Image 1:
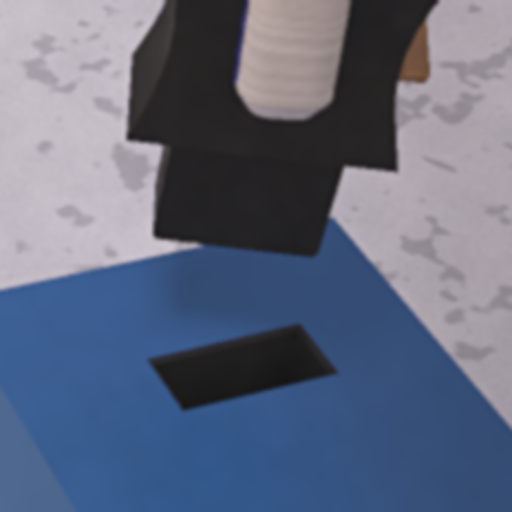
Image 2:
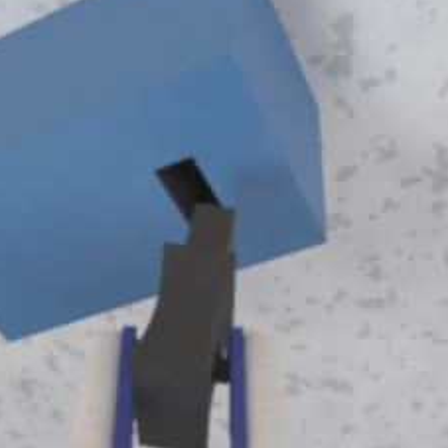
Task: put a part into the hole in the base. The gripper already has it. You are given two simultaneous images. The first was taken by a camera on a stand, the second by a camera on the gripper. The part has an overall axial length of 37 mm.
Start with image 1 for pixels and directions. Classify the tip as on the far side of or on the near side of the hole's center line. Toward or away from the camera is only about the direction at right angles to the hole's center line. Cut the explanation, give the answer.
far side

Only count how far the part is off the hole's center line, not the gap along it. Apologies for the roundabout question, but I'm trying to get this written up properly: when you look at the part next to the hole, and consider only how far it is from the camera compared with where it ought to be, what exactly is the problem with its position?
It's too far from the camera

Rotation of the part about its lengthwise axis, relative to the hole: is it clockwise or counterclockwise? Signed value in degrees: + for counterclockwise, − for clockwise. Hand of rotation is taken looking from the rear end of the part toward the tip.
-27

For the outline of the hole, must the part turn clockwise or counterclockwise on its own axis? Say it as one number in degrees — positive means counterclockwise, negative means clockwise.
27

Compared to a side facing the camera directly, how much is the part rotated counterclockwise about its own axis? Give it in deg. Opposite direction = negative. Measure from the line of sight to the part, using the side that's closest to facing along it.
9

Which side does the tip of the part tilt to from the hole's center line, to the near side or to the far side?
far side

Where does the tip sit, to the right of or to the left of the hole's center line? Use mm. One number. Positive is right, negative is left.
-3.2
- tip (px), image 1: [234, 224]
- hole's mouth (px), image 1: [242, 366]
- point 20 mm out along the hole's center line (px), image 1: [274, 200]
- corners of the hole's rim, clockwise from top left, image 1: [153, 361], [297, 327], [332, 371], [184, 407]
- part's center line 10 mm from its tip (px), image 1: [253, 147]
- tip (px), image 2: [216, 237]
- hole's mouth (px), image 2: [194, 197]
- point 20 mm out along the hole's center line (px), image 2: [188, 274]
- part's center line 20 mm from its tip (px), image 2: [193, 325]
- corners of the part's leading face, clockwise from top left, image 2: [198, 203], [236, 208], [233, 270], [198, 265]
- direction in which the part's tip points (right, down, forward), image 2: [0.19, -0.80, 0.57]
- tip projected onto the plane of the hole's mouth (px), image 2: [219, 187]
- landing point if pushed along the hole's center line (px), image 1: [215, 333]

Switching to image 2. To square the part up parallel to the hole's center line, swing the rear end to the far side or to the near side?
near side

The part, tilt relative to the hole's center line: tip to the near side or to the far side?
near side
